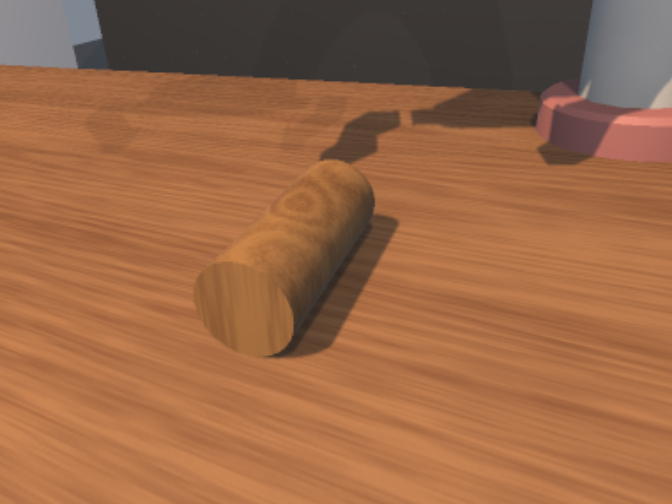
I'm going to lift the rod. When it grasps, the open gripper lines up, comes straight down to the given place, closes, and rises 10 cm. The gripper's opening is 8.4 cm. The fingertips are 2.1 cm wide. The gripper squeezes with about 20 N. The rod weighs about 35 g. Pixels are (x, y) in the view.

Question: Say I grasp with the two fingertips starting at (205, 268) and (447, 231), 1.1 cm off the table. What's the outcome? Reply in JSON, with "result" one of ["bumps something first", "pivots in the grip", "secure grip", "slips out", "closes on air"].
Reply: {"result": "secure grip"}
